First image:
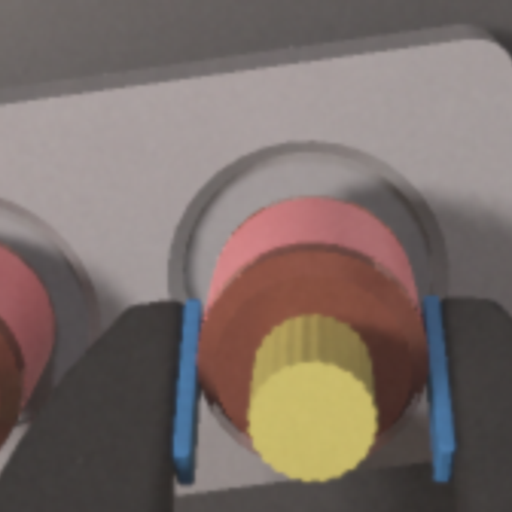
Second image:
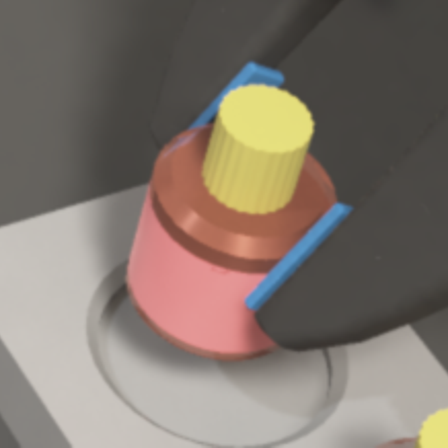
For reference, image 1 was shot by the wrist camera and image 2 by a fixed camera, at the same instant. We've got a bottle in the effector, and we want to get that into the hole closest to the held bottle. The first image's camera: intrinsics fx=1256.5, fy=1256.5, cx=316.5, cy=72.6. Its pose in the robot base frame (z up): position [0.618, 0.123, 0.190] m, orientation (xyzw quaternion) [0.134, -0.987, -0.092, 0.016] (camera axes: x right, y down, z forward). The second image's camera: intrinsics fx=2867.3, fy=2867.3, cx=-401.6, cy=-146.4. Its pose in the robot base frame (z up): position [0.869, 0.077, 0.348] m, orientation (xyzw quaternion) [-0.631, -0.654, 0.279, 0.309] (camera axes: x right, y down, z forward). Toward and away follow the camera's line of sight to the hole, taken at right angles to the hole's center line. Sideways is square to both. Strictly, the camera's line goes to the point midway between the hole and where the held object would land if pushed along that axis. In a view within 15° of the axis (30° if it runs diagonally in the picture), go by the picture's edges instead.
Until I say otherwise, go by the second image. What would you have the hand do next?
It's lined up and straight, so slide it straight in.
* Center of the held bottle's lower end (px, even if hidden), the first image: (313, 285)
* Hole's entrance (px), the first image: (308, 278)
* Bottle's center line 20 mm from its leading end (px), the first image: (312, 350)
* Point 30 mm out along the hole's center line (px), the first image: (308, 373)
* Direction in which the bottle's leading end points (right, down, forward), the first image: [0.00, -0.19, 0.98]
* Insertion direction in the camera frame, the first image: [-0.01, -0.19, 0.98]
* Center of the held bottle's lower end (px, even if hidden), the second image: (212, 300)
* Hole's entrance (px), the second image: (216, 343)
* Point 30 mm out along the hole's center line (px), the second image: (259, 202)
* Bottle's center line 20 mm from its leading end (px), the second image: (240, 205)
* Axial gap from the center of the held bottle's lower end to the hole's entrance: 0.0094 m
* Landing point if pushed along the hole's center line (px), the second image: (199, 343)
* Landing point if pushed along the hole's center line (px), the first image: (312, 260)
